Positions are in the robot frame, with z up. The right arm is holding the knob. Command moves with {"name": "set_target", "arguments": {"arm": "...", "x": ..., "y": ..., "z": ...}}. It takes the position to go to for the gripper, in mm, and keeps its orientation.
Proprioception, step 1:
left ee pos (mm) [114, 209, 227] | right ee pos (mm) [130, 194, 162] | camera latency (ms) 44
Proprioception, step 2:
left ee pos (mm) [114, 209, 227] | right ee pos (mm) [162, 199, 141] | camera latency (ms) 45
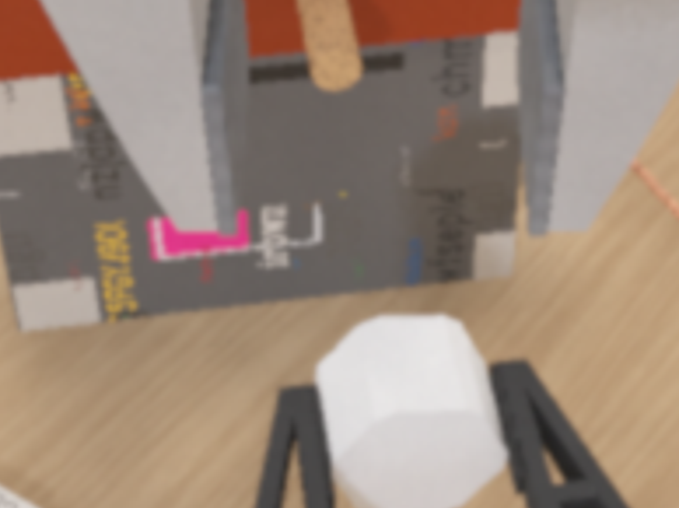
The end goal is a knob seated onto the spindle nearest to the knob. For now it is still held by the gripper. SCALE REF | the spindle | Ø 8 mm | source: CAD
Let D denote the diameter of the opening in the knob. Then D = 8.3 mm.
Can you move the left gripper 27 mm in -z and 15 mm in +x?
{"name": "set_target", "arguments": {"arm": "left", "x": 129, "y": 209, "z": 200}}
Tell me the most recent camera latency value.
45 ms
